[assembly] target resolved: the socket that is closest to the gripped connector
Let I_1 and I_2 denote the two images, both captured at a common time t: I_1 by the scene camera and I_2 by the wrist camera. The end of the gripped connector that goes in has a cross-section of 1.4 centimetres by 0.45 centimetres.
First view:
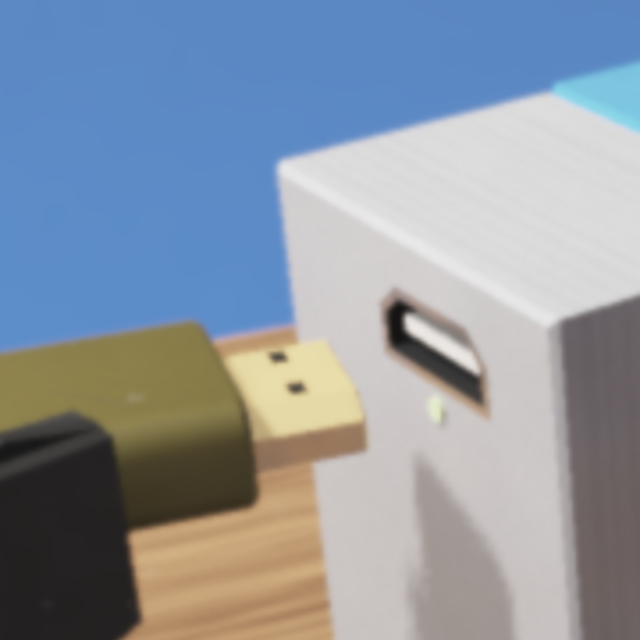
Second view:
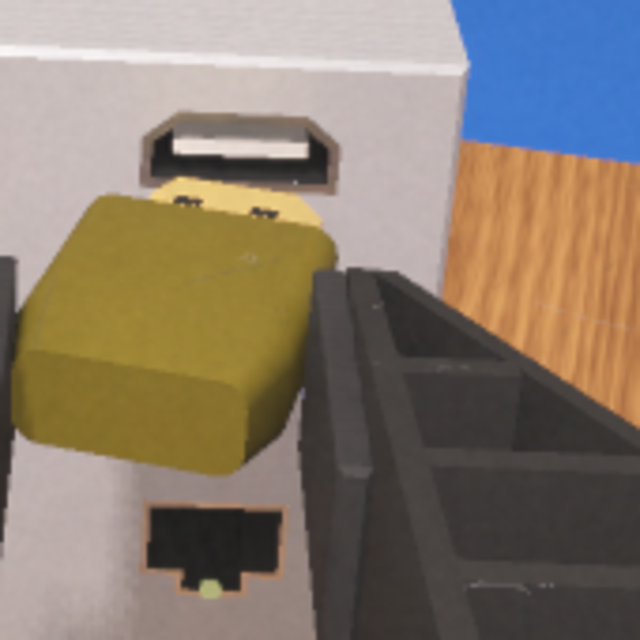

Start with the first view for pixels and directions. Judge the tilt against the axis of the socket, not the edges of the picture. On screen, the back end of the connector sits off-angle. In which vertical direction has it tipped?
Up

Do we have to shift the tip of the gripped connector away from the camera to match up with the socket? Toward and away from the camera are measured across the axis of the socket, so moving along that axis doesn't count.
No

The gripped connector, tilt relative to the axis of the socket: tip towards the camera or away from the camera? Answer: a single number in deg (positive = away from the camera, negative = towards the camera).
-13

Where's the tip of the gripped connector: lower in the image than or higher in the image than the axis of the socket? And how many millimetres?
1 mm lower

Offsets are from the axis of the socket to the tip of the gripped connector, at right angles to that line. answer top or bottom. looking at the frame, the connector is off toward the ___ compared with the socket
bottom

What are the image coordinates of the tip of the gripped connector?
x=344, y=388

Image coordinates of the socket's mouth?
x=433, y=347

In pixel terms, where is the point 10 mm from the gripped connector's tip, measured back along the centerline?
x=216, y=412

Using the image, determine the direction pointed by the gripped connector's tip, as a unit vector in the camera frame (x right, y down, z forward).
[0.91, -0.19, 0.37]

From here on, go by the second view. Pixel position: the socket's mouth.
x=240, y=152

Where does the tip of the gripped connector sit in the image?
x=236, y=209

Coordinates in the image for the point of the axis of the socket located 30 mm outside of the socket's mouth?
x=252, y=333

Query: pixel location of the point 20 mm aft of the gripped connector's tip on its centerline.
x=174, y=325

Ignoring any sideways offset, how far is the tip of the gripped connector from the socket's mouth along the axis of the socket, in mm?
8 mm

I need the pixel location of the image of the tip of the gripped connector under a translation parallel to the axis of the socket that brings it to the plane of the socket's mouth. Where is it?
x=234, y=167

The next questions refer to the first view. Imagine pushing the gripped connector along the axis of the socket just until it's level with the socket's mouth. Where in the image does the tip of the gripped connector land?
x=431, y=361

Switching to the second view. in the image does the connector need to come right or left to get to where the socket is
right

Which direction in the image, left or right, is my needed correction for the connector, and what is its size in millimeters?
Right, 1 mm

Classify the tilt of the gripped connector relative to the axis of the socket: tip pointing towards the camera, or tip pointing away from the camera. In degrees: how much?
2° away

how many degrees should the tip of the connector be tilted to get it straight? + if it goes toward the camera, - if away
+2°
